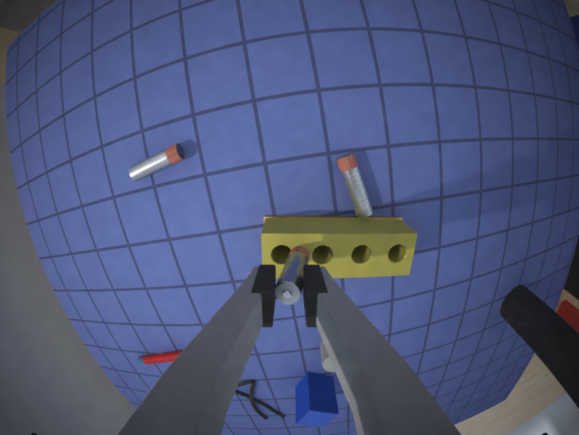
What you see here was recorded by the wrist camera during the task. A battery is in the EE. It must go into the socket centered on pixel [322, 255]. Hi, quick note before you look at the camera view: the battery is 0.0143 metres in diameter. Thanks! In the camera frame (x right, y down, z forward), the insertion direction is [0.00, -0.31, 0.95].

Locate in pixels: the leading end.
(299, 255)
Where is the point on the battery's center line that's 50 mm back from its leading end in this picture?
(287, 293)
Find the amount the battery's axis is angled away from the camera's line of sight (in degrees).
25 degrees
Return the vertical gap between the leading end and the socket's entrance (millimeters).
2.2 mm
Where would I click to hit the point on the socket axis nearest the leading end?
(322, 256)
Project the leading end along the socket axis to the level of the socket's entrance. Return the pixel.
(299, 254)
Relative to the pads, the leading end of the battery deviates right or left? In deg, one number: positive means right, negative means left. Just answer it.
+10
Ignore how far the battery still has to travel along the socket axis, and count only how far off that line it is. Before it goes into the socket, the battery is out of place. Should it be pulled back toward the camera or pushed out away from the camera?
Pushed out
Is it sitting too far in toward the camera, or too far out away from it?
Too far in toward the camera
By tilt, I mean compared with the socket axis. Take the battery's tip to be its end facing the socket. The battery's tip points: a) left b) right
b
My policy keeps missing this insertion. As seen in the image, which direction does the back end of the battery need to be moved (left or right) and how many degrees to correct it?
Right, 9 degrees
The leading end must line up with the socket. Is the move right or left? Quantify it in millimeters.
Right, 15.8 mm
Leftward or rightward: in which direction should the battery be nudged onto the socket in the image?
Rightward
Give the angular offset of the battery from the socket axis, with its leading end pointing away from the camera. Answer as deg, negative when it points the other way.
+4
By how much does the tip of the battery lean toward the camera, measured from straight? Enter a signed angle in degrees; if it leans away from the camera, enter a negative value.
-4°
